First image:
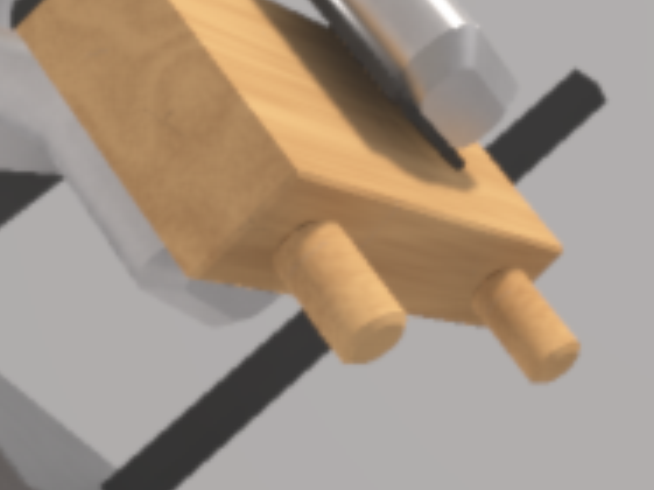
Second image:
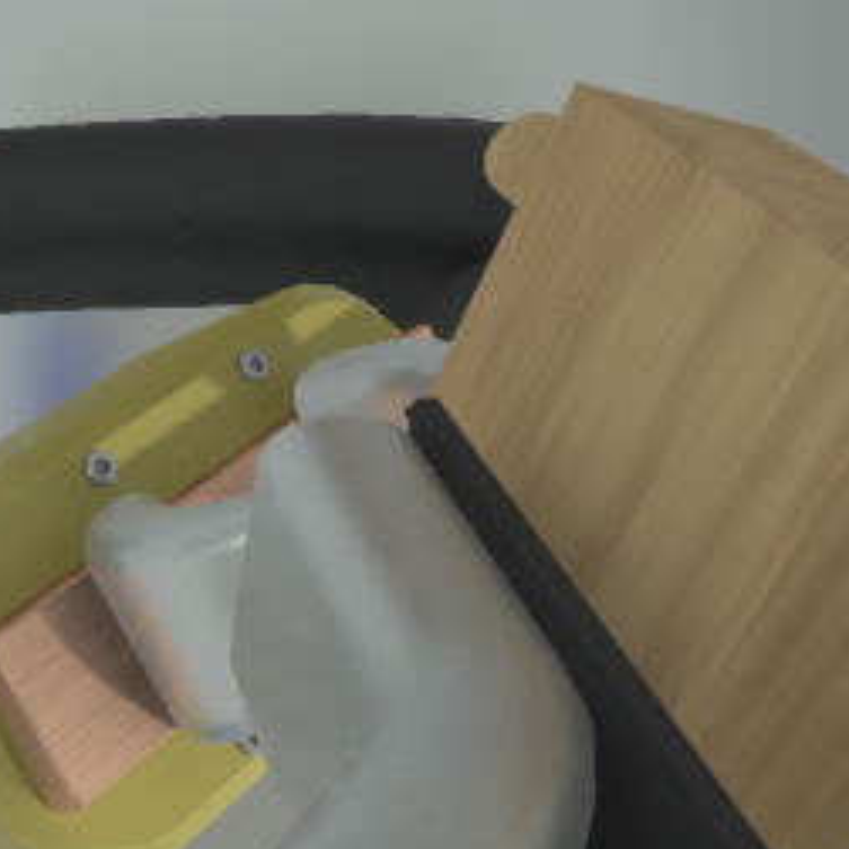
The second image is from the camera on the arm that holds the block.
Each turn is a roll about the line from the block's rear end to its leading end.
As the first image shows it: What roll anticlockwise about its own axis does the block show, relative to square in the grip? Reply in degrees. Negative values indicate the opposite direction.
14
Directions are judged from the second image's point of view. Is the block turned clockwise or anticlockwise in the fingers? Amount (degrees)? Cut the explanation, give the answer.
14° clockwise
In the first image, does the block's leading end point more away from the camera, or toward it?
Toward
